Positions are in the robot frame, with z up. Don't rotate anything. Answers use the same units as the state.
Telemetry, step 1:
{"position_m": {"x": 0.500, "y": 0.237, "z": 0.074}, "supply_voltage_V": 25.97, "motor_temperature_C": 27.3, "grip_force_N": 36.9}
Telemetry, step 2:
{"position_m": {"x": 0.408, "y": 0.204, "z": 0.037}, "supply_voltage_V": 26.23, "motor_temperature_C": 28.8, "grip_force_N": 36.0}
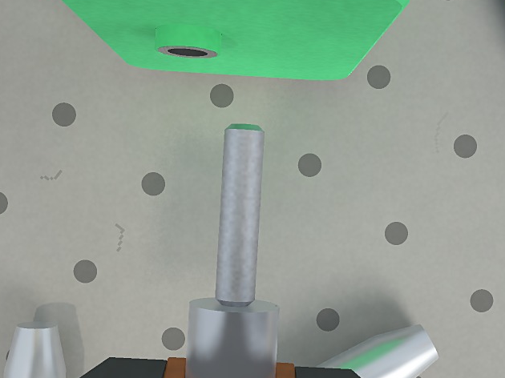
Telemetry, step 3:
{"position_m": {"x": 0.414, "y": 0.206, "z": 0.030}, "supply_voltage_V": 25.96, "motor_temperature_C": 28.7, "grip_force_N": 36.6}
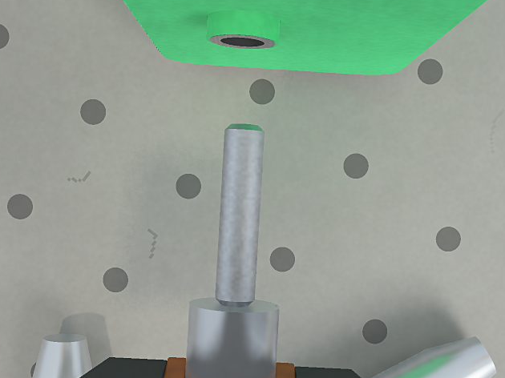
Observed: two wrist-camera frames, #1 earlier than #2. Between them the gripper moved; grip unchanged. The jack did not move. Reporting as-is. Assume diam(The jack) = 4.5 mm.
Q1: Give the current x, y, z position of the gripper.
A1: {"x": 0.414, "y": 0.206, "z": 0.030}
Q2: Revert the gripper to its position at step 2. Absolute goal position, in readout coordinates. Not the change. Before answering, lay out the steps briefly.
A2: Now at {"x": 0.414, "y": 0.206, "z": 0.030}
Move by {"x": -0.006, "y": -0.002, "z": 0.007}
x: 0.414 - 0.006 = 0.408
y: 0.206 - 0.002 = 0.204
z: 0.030 + 0.007 = 0.037
So: {"x": 0.408, "y": 0.204, "z": 0.037}
